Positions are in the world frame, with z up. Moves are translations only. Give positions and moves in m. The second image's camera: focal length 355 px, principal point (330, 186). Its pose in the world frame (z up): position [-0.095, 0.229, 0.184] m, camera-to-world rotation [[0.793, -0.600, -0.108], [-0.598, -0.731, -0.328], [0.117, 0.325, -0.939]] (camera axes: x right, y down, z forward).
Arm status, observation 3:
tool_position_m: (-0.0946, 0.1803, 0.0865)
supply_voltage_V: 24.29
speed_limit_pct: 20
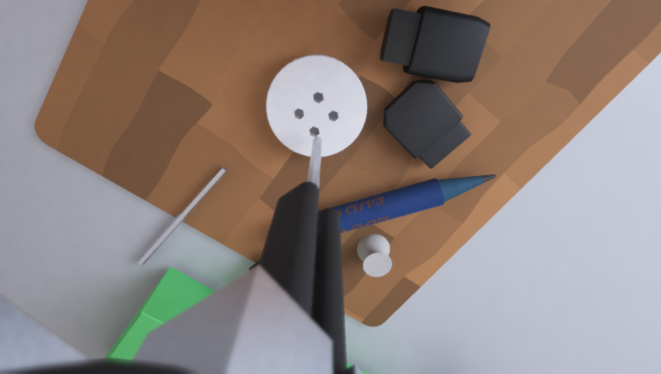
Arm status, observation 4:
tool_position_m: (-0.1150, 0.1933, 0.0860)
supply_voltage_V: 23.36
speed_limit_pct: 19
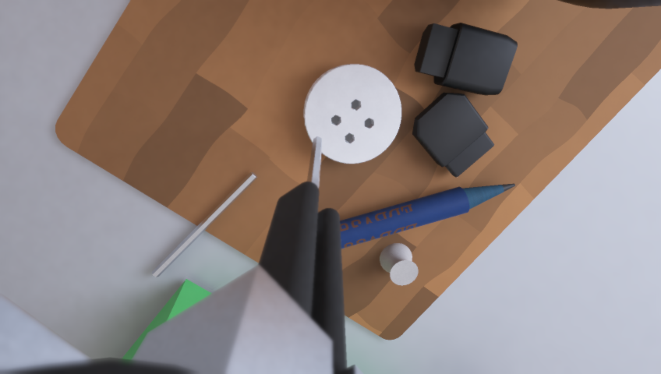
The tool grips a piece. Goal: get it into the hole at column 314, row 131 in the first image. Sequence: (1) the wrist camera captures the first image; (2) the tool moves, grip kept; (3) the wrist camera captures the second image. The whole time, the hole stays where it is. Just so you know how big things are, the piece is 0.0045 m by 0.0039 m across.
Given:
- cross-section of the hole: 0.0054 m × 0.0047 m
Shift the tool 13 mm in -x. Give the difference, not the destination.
(-0.0130, 0.0000, 0.0000)
